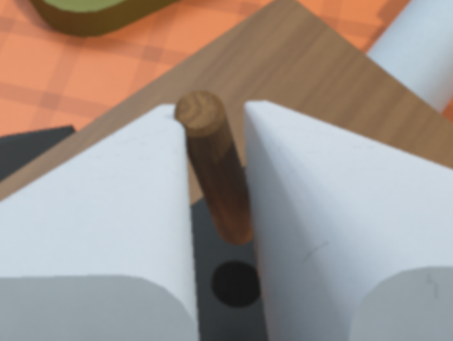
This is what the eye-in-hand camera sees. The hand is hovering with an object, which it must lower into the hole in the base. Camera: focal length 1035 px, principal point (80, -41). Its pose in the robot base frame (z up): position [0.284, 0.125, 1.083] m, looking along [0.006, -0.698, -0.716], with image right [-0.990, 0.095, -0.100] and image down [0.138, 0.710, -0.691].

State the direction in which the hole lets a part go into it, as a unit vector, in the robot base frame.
[0.00, 0.00, -1.00]
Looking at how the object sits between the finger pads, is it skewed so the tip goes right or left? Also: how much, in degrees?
Right, 9°
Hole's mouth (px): (236, 283)
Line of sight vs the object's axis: 22°
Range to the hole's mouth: 16.3 cm
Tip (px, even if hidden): (237, 226)
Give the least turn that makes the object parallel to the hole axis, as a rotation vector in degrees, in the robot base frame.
[6, -9, 0]
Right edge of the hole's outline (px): (261, 285)
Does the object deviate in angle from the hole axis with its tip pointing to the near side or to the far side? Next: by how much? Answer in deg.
Far side, 8°
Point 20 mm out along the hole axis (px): (237, 214)
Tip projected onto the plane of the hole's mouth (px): (236, 286)
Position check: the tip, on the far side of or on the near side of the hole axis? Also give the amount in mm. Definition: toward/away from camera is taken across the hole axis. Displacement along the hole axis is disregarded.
Near side, 0.5 mm
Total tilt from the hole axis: 11°
